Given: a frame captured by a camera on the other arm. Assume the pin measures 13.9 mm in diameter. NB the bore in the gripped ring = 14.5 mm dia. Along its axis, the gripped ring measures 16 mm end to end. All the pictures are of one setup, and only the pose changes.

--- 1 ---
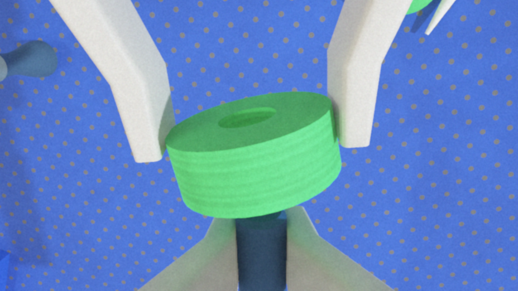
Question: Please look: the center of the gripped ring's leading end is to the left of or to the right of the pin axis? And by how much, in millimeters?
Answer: 0.1 mm right

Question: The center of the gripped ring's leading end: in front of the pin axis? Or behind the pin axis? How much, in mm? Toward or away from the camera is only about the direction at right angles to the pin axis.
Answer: 2.3 mm in front
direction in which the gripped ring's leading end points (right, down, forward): [0.22, 0.92, 0.33]
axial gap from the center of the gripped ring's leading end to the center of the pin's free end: 11.9 mm

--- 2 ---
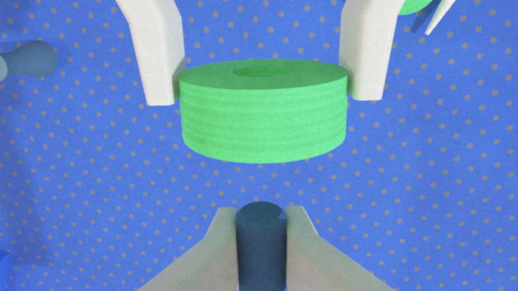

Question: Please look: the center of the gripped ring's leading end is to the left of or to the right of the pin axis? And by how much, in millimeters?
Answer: 1.1 mm right

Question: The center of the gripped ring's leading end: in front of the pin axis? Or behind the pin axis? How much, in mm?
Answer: 1.8 mm behind
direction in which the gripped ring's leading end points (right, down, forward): [0.03, 0.94, 0.34]
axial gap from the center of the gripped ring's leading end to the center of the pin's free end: 21.9 mm

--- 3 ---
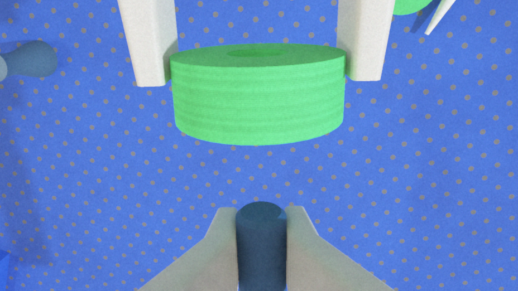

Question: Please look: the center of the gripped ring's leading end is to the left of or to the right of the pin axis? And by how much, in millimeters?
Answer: 0.0 mm

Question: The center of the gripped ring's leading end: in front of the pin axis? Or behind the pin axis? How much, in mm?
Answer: 0.0 mm
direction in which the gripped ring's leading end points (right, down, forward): [0.03, 0.94, 0.34]
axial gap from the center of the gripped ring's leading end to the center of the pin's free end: 26.6 mm

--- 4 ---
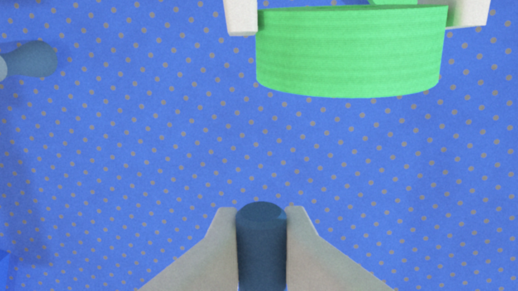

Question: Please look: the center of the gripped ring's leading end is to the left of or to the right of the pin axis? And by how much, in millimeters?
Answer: 20.1 mm right
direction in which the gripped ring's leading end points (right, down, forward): [0.03, 0.94, 0.34]
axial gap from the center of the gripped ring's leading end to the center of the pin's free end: 36.2 mm

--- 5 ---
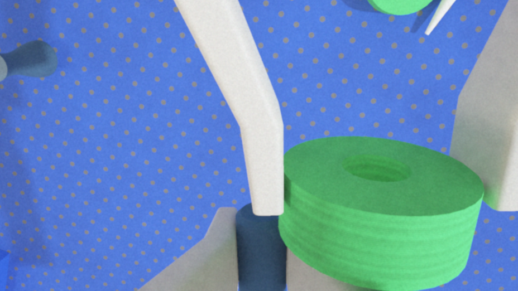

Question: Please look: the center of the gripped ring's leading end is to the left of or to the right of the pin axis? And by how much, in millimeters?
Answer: 26.2 mm right

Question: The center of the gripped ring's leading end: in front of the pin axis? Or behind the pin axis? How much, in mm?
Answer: 12.4 mm in front
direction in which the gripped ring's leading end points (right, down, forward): [-0.02, 0.94, 0.34]
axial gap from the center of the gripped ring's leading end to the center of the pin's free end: 3.8 mm

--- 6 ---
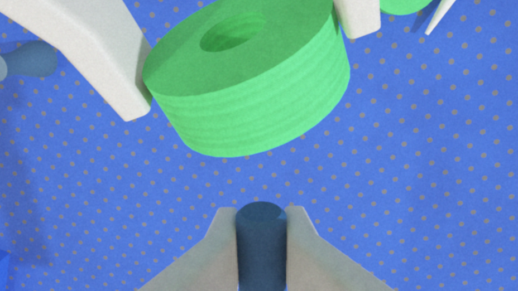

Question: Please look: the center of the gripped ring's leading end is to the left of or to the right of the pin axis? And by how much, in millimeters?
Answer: 0.2 mm right

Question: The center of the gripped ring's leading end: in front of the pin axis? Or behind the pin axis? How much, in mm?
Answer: 6.5 mm in front
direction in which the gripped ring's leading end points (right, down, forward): [0.36, 0.70, 0.62]
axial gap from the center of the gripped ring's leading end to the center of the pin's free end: 34.5 mm

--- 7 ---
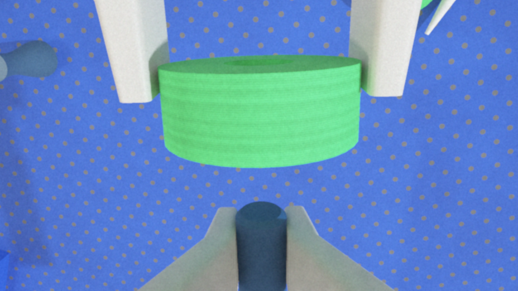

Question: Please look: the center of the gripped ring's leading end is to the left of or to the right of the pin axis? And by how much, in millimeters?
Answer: 0.4 mm right

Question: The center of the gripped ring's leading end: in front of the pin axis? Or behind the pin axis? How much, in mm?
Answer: 13.6 mm in front
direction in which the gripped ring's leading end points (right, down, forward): [0.03, 0.96, 0.28]
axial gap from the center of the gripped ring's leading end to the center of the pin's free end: 26.4 mm

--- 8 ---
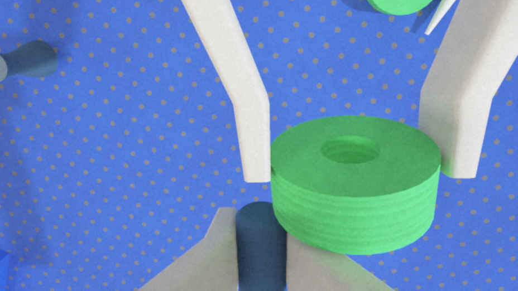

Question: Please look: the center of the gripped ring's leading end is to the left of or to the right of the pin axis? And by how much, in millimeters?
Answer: 23.5 mm right
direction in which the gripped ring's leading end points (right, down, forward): [0.11, 0.89, 0.45]
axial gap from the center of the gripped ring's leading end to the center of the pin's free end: 3.1 mm
